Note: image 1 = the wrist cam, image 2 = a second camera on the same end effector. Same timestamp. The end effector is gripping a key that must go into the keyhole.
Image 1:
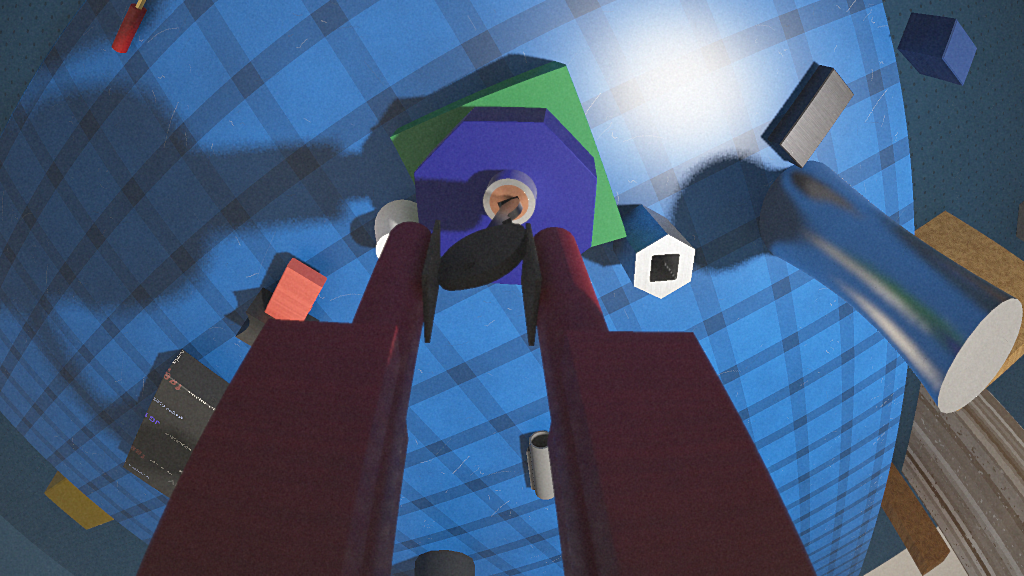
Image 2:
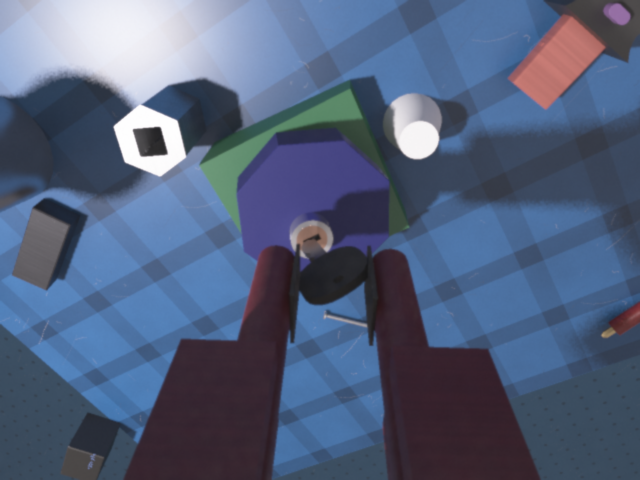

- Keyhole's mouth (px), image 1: [509, 203]
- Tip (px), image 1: [515, 202]
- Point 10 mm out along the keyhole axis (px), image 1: [505, 215]
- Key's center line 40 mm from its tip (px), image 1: [471, 271]
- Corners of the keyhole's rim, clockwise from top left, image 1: [497, 202], [517, 195], [521, 203], [500, 210]
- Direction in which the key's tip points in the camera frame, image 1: [0.30, -0.60, 0.74]
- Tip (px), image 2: [306, 244]
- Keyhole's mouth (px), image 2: [312, 239]
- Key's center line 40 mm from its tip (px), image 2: [340, 283]
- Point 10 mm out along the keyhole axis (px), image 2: [314, 250]
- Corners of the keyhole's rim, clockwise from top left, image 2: [302, 240], [318, 233], [321, 238], [305, 246]
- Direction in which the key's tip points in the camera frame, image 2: [-0.31, -0.33, 0.89]
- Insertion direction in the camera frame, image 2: [-0.12, -0.43, 0.89]
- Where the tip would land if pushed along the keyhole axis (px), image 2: [306, 242]
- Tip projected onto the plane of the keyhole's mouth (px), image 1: [516, 200]
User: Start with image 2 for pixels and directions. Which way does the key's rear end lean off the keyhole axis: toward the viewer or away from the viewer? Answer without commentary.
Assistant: Toward
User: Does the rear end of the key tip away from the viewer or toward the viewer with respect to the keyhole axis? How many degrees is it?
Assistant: Toward, 3°
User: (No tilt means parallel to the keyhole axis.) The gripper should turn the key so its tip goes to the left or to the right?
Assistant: So the tip goes to the right.
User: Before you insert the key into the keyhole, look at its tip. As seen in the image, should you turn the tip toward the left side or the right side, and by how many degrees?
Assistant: The right side, 12 degrees
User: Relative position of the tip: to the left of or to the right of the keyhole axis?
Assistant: Left
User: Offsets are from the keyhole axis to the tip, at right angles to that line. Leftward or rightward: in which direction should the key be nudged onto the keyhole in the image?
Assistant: Rightward
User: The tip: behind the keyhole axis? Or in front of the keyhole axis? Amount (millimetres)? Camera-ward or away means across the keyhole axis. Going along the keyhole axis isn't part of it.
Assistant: Behind, 0.6 mm
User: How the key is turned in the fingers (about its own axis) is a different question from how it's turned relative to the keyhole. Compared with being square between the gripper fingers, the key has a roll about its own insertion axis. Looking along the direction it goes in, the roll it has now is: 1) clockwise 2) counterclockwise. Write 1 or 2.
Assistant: 2
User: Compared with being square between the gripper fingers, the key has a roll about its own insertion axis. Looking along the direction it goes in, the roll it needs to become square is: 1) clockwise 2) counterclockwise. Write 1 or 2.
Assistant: 1
